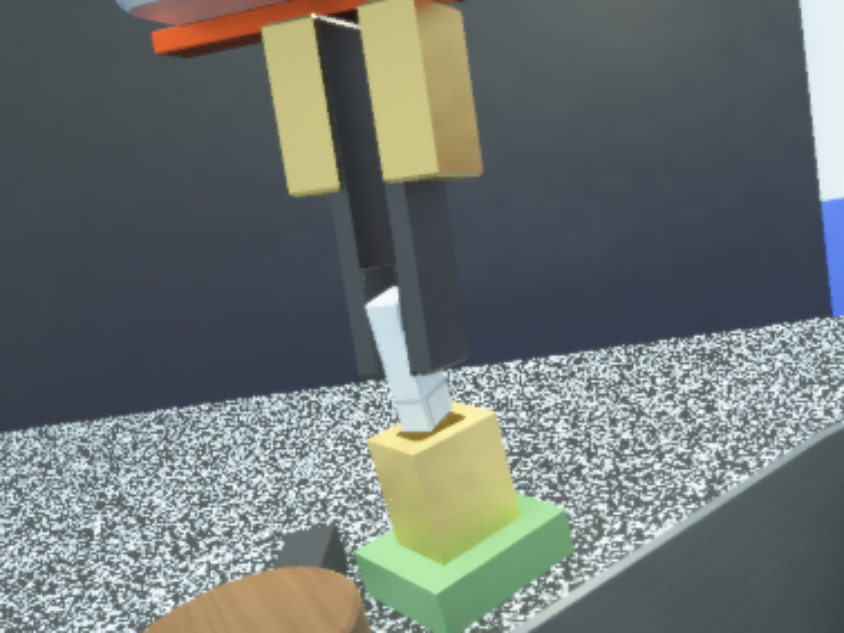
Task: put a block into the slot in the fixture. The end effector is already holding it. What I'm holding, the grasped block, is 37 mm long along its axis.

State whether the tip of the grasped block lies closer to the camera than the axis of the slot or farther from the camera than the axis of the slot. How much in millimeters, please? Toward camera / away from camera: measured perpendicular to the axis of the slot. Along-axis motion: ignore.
Closer, 0.1 mm
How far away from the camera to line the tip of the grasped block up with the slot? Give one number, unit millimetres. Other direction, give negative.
0.1
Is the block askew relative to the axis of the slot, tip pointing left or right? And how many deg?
Right, 1 deg
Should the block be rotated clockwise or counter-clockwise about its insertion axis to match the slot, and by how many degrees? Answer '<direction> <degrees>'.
clockwise 26
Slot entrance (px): [431, 425]
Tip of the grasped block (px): [429, 420]
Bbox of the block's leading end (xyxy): [405, 409, 451, 432]
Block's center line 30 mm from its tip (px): [400, 319]
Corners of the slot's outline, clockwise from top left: [392, 435], [443, 409], [469, 416], [418, 443]
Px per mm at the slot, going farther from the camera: 1.3
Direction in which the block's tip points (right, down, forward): [0.18, 0.92, 0.35]
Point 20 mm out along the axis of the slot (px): [413, 358]
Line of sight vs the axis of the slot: 69 deg
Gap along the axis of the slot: 1.6 mm
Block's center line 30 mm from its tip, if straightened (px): [401, 318]
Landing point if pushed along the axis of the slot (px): [430, 426]
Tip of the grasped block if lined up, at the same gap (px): [430, 420]
